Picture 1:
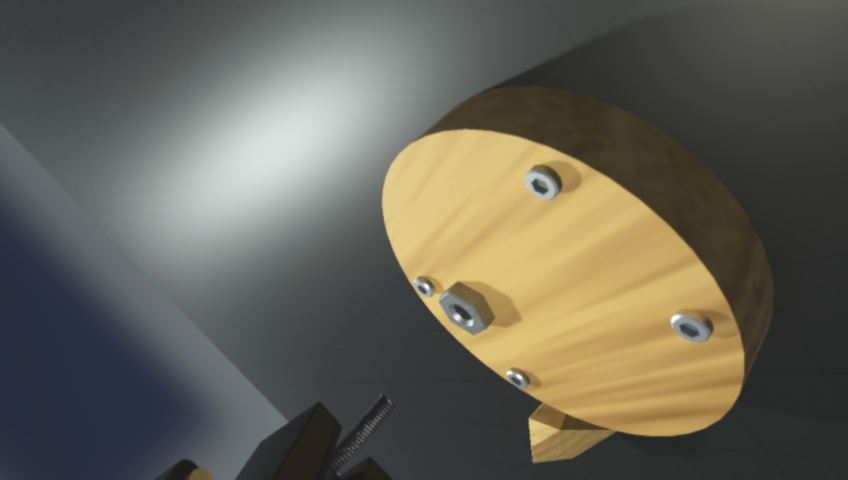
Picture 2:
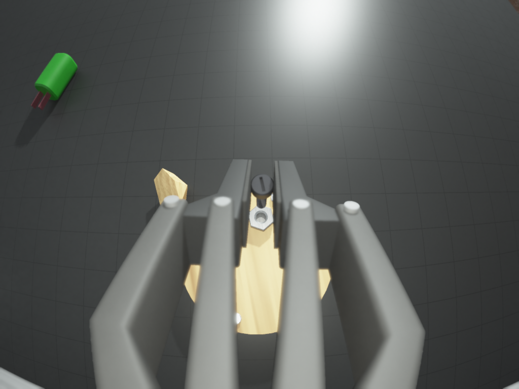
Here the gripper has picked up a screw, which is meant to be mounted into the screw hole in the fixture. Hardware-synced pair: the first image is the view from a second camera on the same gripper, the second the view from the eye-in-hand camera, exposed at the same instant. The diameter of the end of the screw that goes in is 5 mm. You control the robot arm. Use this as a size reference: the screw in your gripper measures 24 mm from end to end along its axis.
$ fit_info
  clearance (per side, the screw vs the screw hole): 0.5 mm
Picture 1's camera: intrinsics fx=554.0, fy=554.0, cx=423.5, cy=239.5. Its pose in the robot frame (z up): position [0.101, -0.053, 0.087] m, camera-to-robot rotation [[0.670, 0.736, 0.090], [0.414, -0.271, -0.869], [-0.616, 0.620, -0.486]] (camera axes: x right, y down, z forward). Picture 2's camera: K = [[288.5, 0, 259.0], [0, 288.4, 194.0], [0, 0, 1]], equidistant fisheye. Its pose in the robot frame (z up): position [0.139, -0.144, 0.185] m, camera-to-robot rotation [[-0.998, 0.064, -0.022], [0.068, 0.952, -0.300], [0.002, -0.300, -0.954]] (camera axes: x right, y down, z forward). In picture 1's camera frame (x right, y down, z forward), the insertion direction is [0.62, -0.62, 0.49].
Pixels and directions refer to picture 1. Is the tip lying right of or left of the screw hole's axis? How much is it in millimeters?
Right, 0.1 mm
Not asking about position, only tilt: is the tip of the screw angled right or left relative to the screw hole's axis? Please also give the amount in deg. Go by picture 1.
Right, 1°
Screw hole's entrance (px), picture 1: (460, 314)
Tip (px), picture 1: (388, 400)
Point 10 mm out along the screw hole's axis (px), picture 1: (437, 341)
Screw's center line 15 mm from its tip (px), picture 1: (343, 450)
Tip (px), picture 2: (261, 204)
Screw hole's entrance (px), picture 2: (260, 217)
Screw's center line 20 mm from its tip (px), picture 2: (262, 188)
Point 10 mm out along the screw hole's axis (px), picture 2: (261, 212)
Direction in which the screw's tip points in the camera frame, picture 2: [-0.01, 0.36, 0.93]
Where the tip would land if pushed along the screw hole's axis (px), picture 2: (260, 217)
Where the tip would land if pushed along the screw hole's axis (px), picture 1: (461, 314)
